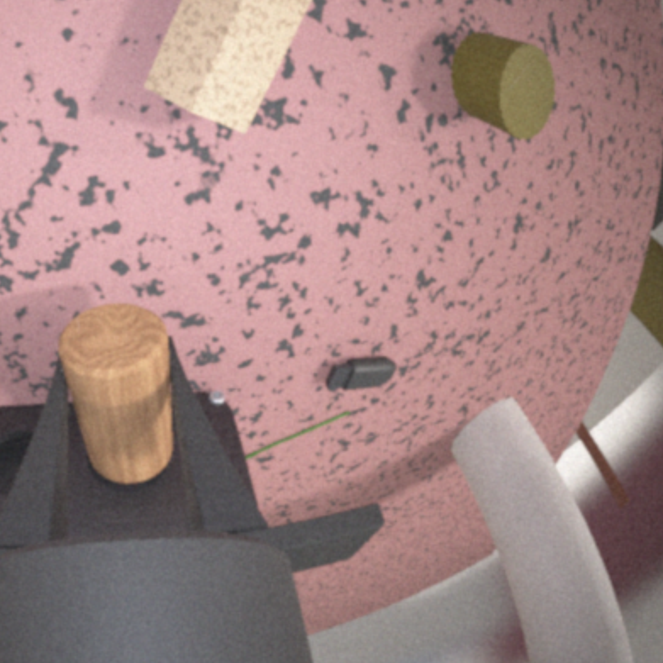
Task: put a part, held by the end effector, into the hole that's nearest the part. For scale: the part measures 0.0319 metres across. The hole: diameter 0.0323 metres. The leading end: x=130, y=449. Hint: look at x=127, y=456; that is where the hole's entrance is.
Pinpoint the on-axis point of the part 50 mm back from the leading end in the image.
x=115, y=356
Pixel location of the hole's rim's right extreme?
x=168, y=451
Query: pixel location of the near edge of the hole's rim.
x=131, y=491
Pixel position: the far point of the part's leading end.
x=127, y=420
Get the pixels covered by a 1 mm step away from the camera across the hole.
2.1
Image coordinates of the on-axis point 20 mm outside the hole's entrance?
x=124, y=426
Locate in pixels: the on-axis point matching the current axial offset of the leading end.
x=126, y=447
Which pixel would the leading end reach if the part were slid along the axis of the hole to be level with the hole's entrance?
x=131, y=457
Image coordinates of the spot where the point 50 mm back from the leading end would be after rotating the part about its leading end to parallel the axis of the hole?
x=121, y=355
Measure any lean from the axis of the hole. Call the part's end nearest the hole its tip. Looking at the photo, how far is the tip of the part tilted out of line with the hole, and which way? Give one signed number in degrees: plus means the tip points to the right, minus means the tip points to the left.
2°
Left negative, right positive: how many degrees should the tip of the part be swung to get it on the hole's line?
-2°
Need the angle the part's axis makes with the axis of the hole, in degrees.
2°
